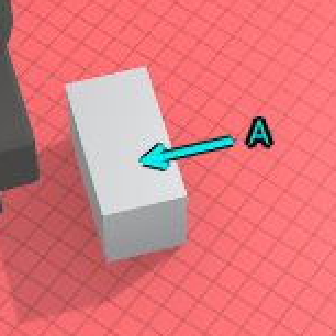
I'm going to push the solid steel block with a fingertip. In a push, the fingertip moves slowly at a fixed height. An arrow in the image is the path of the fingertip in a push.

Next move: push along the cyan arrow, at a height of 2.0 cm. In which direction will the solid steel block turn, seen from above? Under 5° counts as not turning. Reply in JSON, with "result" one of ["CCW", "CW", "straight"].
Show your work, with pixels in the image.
The push goes from (230, 140) to (145, 160).
In the image, it goes mostly left.
The center of mass is at (126, 164).
The push's line passes through the center of mass.
Pushing left, through the center of mass, slides it with almost no turn.
Answer: {"result": "straight"}
